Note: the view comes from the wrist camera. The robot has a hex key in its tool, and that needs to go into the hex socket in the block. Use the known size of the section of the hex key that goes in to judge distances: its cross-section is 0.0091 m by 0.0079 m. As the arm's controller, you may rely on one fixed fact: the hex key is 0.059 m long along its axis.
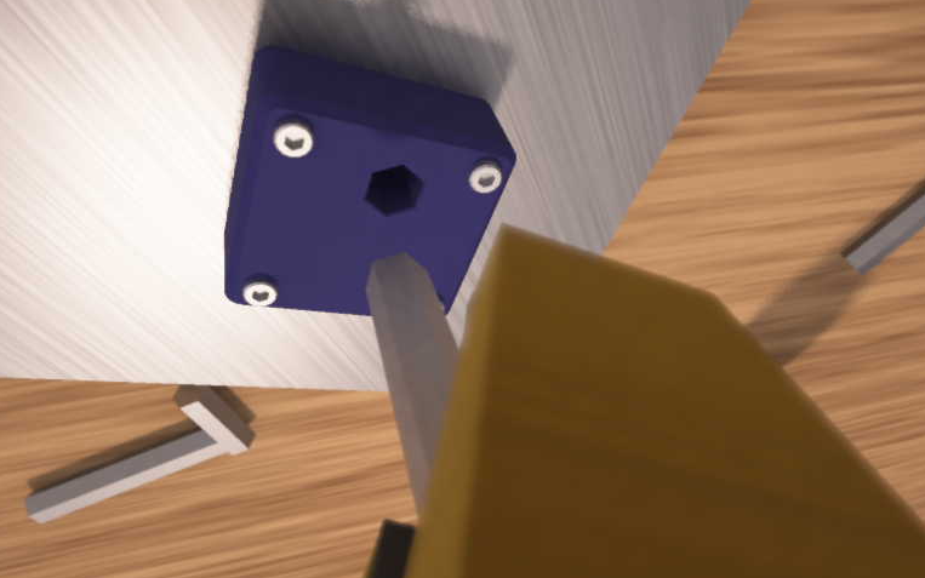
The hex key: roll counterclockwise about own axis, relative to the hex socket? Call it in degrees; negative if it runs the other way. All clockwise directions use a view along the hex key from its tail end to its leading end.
0
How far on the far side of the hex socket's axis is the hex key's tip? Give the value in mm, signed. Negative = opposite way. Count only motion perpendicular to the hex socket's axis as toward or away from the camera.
0
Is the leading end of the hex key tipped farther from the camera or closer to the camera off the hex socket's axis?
Farther
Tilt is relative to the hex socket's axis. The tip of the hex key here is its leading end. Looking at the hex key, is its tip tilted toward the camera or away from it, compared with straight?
away
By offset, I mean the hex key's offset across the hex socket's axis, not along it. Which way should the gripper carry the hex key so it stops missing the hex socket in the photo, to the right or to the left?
It should carry it to the right.
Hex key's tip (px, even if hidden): (396, 278)
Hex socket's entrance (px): (395, 191)
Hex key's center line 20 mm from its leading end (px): (420, 355)
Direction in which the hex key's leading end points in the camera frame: [-0.28, -0.51, 0.81]
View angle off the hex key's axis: 29°
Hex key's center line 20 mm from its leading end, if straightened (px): (423, 383)
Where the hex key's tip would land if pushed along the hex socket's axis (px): (374, 196)
